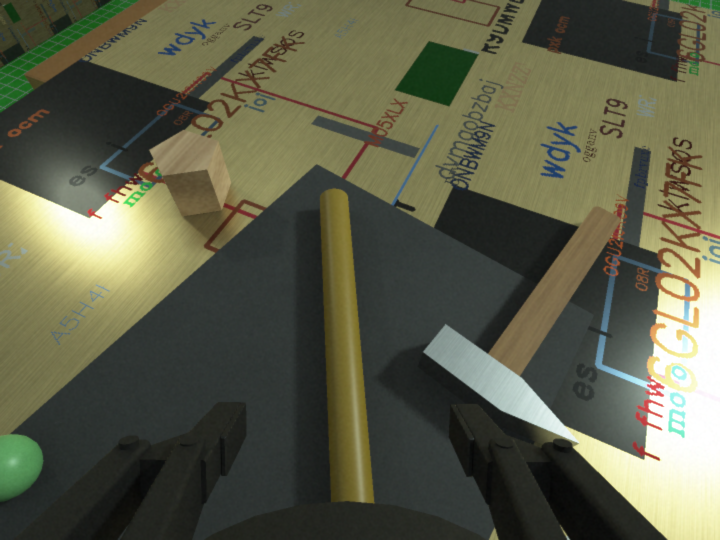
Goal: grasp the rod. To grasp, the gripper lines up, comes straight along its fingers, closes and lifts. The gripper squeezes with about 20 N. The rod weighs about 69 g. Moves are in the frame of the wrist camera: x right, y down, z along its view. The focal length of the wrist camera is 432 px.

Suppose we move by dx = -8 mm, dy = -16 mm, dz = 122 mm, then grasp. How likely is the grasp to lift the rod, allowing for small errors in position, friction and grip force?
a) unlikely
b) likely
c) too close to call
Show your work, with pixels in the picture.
Open fingertips: (287, 322) and (395, 324)
Their height above the table: 16 mm
Way in: clear.
The fingers overlap it by 12 mm from their tips.
Width at the pads: 20 mm
Once gripped, the pads press on it about 10° from head-on.
Weight: about 69 g
Center of mass: (341, 328)
The pads can hold that.
Answer: b

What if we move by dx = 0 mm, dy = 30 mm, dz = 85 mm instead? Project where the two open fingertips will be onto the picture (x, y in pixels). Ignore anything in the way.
(289, 419) and (415, 420)

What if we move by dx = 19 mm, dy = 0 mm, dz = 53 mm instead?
(320, 378) and (466, 379)

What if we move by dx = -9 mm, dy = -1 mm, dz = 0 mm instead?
(217, 416) and (420, 418)

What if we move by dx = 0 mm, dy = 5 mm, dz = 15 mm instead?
(258, 418) and (440, 420)

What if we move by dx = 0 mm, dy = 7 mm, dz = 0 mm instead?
(245, 442) and (448, 443)

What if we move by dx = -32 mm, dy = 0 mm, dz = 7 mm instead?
(159, 411) and (353, 413)

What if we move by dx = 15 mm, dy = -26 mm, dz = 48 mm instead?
(309, 322) and (459, 324)

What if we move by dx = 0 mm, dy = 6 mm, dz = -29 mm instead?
(216, 480) and (472, 481)
